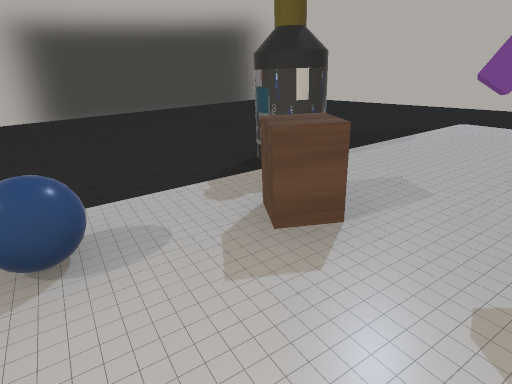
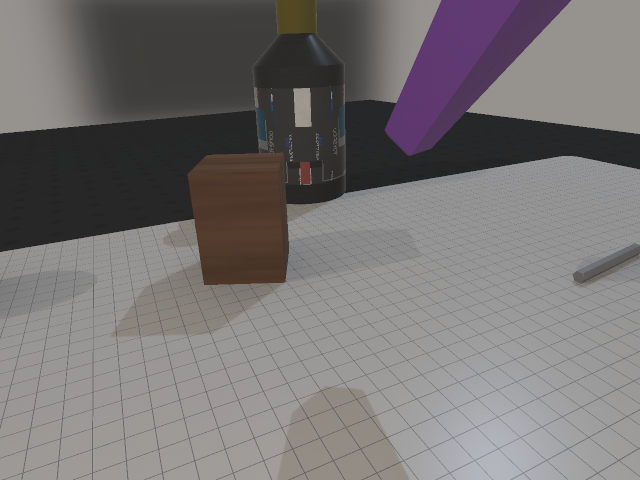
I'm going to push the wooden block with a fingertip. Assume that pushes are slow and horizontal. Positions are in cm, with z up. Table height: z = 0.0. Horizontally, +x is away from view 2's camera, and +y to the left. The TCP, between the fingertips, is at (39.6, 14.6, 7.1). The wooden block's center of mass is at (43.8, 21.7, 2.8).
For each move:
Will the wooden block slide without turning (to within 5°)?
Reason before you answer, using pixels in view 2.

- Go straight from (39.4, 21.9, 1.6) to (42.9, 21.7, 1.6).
Center of mass: (245, 216)
Path: (225, 278) to (243, 245)
The line of the push goes through the center of mass.
That leaves almost no lever to turn it.
Answer: Yes
